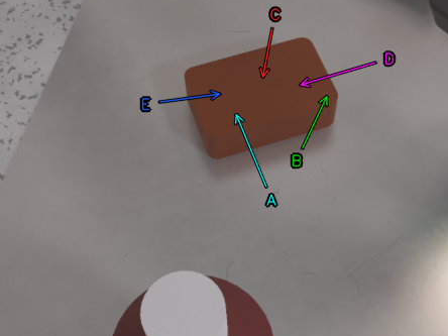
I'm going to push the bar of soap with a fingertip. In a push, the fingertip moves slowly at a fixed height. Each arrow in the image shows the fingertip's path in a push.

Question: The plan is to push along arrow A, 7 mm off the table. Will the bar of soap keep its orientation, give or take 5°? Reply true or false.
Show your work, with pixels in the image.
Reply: The push goes from [266, 187] to [236, 114].
In the image, it goes mostly up.
The center of mass is at [260, 97]. Projected to the push's height, it's at [260, 102].
The push's line passes left of the center of mass.
Pushing up, left of the center of mass, turns it clockwise.
Answer: false
